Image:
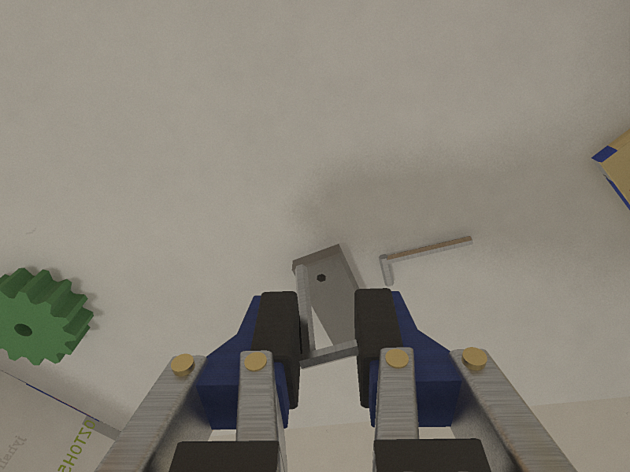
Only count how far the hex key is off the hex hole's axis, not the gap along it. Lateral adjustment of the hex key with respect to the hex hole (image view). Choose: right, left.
Right

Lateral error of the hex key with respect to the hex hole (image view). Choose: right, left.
Left

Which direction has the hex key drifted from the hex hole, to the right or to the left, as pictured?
It has drifted to the left.

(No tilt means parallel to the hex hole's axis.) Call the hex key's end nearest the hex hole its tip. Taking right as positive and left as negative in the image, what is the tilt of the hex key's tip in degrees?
-5°

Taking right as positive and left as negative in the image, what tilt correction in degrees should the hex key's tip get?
5°

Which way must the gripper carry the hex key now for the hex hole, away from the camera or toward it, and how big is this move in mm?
Away from the camera, 22.4 mm.

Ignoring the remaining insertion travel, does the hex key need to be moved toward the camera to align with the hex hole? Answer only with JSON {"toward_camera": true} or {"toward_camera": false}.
{"toward_camera": false}

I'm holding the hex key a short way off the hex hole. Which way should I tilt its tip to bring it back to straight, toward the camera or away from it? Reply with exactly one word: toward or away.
away

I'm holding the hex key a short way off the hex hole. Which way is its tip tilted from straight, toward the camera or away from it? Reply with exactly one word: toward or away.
toward

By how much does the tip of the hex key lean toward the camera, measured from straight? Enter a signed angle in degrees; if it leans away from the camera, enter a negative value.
5°
